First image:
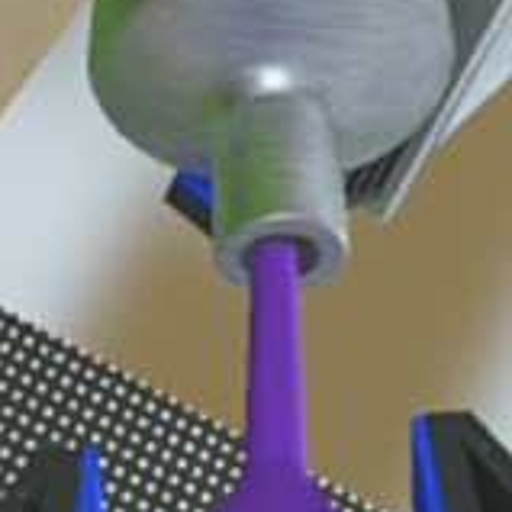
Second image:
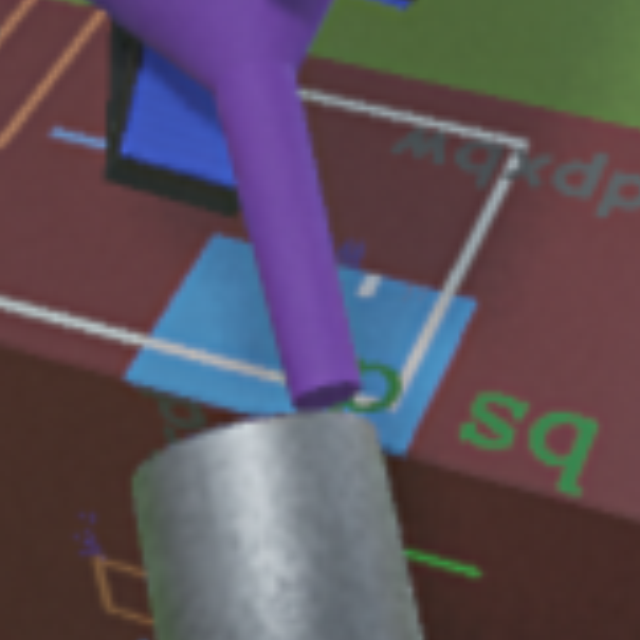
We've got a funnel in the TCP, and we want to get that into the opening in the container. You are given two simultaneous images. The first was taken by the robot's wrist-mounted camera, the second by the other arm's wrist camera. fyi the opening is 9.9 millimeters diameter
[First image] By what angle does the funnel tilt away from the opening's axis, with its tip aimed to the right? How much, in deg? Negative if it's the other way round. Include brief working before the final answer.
Tip at (273, 254)
20 mm back along its center line: (273, 427)
If it were straight, that would be at (279, 426)
The difference has a component of 5.5 px to the left
At about 9.99 px/mm, that's 5.5 / 9.99 = 0.6 mm
Its tail end leans asin(0.6 / 20) = 2° that way, so its tip points to the right
Answer: +2
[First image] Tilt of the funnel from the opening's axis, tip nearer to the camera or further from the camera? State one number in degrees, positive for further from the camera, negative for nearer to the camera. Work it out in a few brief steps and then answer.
If it were straight, the funnel would be seen about 57° from end-on
It's seen about 57° from end-on
Its tail end leans 57 - 57 = 0°
Answer: 0
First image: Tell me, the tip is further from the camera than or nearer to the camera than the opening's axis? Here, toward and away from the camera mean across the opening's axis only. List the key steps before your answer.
The first image: tip at (273, 254), opening at (280, 257)
The second image: tip at (327, 396), opening at (254, 453)
Let g be the gap along the axis, d the offset away from the first image's camera, and s the offset to the right in the first image
s ≈ -0.9 mm
In the first image it looks -0.4 mm out along the axis: 0.84 g + 0.55 d = -0.4
In the second image it looks 5.5 mm across the axis (right is positive): -0.92 d + 0.39 s = 5.5
Solving: g = 3.7 mm, d = -6.4 mm
Answer: Nearer
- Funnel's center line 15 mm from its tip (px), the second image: (280, 197)
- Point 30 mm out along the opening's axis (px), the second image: (176, 48)
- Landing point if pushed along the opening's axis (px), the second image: (338, 448)
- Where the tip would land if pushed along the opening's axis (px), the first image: (272, 226)
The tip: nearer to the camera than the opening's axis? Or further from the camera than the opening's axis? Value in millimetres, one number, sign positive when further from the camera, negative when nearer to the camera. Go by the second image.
+3.4
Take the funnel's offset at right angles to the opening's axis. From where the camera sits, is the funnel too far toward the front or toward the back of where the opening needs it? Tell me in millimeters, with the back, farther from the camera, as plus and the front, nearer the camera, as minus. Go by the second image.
+3.4 mm
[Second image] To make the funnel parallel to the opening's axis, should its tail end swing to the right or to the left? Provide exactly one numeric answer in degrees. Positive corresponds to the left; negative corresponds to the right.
-1
